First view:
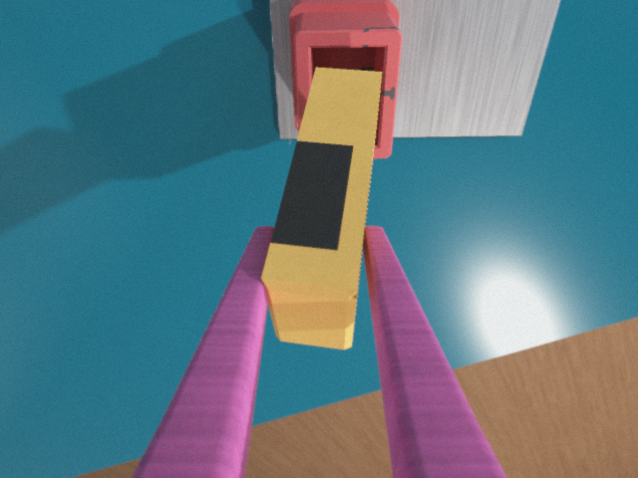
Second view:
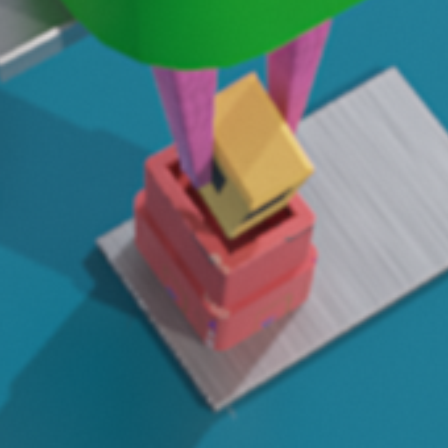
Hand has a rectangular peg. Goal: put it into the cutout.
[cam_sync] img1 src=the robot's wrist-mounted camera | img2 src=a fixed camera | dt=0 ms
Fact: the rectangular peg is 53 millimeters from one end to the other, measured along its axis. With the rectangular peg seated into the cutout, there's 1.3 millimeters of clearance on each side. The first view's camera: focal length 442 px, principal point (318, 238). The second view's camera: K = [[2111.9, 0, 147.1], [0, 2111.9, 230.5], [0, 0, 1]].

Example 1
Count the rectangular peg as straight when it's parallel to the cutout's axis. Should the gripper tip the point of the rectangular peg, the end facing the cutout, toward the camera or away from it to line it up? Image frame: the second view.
Toward the camera
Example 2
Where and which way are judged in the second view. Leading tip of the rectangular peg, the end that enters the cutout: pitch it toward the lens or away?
Toward the lens
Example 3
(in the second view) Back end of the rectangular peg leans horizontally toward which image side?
Right
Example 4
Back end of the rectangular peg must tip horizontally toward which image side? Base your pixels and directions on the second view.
Left
